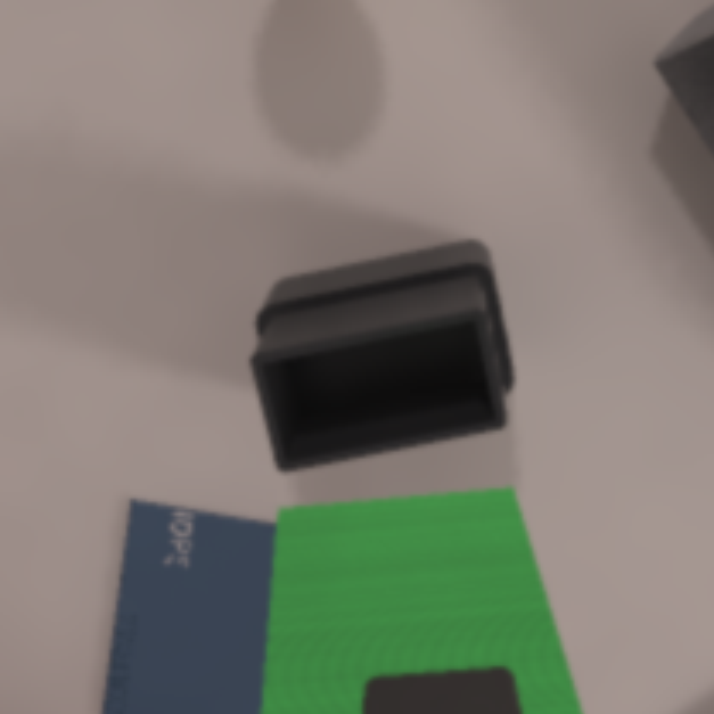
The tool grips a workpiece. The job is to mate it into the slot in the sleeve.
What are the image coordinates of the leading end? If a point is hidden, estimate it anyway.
[399, 535]
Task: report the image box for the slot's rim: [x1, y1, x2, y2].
[260, 319, 496, 463]
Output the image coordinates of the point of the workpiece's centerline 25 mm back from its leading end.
[411, 650]
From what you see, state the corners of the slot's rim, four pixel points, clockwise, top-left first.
[260, 363], [475, 319], [496, 420], [285, 463]
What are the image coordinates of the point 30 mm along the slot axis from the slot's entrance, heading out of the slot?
[368, 462]
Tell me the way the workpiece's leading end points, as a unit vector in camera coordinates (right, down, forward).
[-0.07, -0.29, 0.95]
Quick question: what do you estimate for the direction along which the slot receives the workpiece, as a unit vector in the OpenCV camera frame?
[0.01, -0.24, 0.97]
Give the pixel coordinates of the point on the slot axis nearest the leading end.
[360, 514]
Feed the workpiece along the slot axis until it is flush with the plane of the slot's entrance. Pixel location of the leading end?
[409, 409]
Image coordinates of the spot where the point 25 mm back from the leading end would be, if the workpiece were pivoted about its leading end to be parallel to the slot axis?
[391, 637]
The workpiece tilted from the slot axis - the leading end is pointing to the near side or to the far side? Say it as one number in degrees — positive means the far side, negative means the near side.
-3
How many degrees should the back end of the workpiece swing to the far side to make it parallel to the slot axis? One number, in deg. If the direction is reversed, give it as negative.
-3
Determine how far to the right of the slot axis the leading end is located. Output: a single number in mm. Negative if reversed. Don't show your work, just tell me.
4.4
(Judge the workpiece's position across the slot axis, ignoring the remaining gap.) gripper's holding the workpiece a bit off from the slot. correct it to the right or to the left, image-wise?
to the left
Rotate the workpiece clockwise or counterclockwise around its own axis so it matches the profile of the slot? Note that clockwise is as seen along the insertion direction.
Counterclockwise
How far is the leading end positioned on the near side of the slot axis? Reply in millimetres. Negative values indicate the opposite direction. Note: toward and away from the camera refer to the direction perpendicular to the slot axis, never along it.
-1.9
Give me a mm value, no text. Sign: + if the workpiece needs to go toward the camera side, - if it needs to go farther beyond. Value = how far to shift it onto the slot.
1.9
